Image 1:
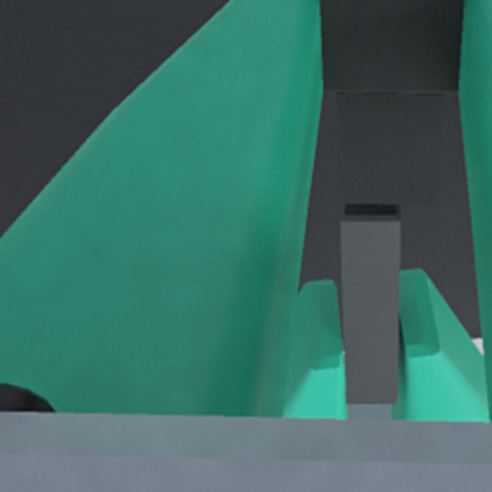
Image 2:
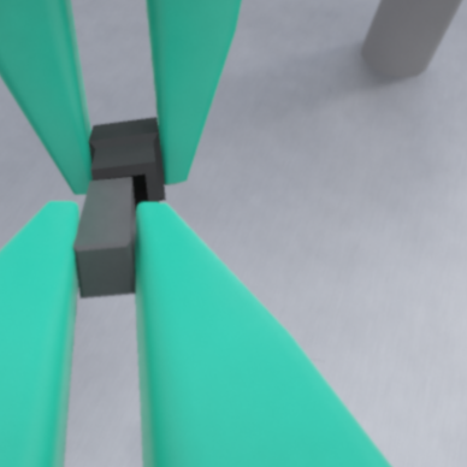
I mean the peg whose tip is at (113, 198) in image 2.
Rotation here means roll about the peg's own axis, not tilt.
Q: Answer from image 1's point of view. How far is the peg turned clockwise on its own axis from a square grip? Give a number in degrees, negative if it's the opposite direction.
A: 7
